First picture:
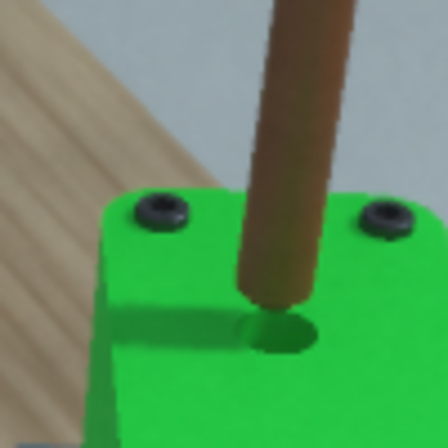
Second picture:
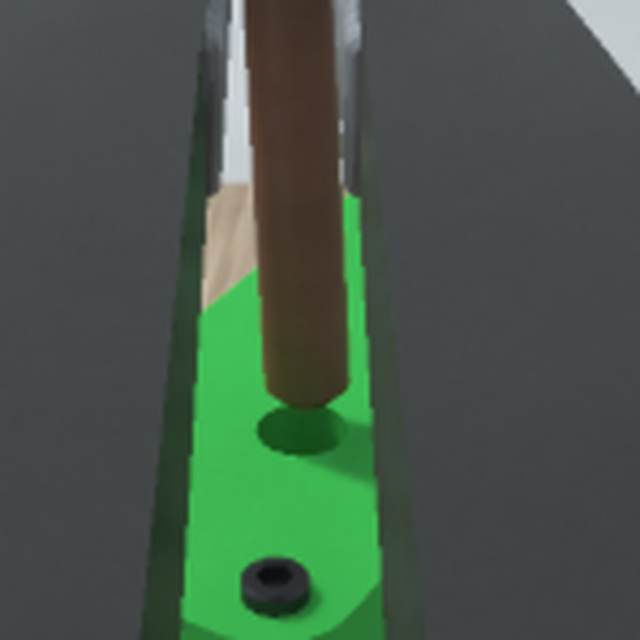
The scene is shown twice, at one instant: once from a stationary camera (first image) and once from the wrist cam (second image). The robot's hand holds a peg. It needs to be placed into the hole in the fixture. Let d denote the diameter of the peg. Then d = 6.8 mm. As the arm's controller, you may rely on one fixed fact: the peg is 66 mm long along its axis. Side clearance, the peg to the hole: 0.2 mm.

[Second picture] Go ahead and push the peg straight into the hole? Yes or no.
Yes. It's lined up and straight, so push it straight in.
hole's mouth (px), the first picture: [276, 331]
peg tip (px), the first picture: [272, 297]
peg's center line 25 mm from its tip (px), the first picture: [308, 46]
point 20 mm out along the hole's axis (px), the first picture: [299, 135]
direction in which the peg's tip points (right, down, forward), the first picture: [-0.02, 0.83, 0.55]
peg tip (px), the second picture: [308, 394]
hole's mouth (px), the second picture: [302, 429]
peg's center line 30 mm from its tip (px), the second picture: [290, 39]
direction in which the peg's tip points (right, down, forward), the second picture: [0.05, 0.96, 0.28]
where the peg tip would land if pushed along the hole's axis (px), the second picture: [308, 432]
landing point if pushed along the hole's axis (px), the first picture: [268, 330]
